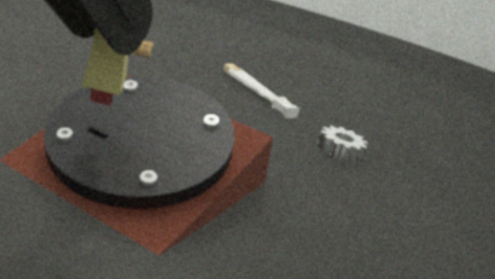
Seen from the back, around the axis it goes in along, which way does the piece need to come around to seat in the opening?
Clockwise
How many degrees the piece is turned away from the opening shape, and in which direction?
28° counterclockwise
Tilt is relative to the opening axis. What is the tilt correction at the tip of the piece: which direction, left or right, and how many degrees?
Right, 11°
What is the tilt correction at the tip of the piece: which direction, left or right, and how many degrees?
Right, 11°
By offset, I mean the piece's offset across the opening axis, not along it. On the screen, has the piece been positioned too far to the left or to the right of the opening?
It has been positioned too far to the right.
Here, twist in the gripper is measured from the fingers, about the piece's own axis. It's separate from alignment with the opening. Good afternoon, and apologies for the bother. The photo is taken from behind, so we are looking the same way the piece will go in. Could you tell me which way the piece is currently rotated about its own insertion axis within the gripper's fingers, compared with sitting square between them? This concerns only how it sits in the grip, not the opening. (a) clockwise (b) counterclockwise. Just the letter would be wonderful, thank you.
b
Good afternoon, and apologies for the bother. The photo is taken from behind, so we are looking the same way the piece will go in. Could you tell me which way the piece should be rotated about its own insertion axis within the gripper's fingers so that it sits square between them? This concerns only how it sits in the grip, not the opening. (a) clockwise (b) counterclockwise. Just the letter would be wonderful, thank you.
a
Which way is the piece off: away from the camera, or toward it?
away
